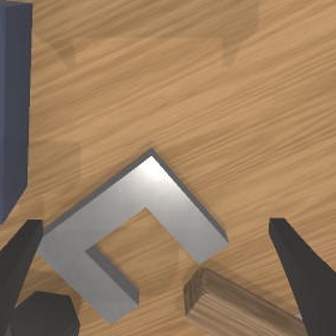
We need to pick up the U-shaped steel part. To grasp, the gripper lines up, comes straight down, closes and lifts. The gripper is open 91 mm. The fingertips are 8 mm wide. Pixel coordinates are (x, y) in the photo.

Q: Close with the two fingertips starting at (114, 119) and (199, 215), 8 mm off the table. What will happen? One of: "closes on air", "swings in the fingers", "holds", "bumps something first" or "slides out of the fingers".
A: bumps something first
